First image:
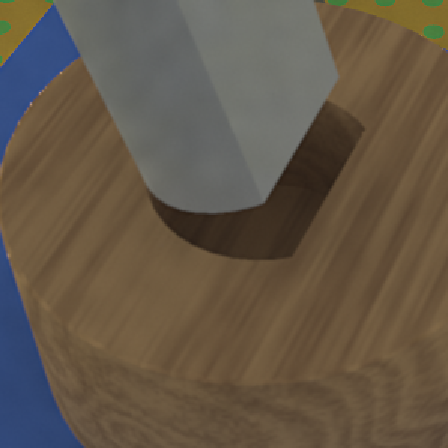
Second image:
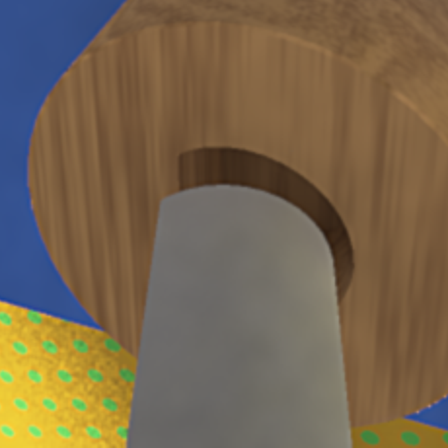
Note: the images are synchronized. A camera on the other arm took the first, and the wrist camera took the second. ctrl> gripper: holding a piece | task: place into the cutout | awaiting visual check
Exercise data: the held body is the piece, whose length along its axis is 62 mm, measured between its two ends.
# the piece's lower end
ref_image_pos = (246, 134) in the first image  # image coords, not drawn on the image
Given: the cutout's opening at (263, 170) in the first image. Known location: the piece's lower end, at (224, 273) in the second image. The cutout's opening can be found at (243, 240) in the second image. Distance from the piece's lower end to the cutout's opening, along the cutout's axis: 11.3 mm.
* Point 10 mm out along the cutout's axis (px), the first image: (260, 124)
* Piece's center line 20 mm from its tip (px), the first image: (201, 25)
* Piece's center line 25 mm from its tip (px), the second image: (218, 422)
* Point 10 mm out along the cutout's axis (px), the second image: (225, 285)
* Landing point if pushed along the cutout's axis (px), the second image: (246, 222)
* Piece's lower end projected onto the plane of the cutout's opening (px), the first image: (251, 186)
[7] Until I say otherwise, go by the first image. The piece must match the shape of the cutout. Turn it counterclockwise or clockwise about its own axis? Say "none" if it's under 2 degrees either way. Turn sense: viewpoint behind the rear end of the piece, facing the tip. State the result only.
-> none
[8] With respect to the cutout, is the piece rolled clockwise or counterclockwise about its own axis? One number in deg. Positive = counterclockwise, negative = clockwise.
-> 0
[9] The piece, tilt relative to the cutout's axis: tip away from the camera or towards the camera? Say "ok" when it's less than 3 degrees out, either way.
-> Towards
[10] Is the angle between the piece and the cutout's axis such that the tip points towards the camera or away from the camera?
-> Towards
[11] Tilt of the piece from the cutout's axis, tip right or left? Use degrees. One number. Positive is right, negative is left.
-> 15
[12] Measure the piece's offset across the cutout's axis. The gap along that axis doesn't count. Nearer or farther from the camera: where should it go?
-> farther
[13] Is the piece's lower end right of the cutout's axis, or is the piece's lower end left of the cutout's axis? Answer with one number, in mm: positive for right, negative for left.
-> -2.2
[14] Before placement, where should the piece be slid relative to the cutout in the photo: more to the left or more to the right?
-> It should be slid more to the right.
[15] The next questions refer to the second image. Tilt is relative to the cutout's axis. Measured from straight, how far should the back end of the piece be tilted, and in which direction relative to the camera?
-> 6°, away from the camera
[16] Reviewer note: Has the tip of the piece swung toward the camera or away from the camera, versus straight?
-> The tip has swung 6° away from the camera.
